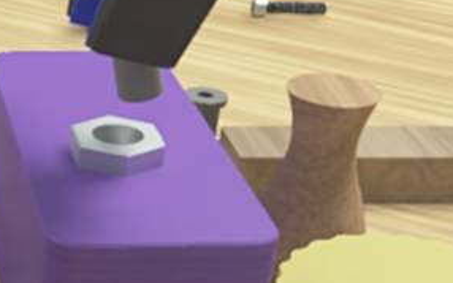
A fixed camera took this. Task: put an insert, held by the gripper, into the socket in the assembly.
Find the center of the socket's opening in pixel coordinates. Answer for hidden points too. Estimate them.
(117, 134)
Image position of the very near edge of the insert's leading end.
(139, 102)
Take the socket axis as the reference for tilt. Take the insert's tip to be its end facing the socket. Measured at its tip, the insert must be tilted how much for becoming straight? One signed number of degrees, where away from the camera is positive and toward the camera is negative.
-5°
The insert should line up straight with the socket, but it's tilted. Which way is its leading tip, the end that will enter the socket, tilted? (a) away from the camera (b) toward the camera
a
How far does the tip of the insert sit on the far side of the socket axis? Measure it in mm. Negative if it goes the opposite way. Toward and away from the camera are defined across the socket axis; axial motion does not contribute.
-3.3
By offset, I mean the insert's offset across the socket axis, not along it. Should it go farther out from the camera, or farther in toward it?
Farther out from the camera, 3.3 mm.
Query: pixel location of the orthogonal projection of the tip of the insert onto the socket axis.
(123, 84)
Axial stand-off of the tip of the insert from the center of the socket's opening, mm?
11.2 mm
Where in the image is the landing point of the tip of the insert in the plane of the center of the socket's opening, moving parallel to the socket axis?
(134, 142)
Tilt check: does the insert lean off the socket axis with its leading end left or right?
right
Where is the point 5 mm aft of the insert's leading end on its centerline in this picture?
(137, 70)
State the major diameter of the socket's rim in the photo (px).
53 px
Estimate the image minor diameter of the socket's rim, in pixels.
21 px
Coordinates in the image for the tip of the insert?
(140, 92)
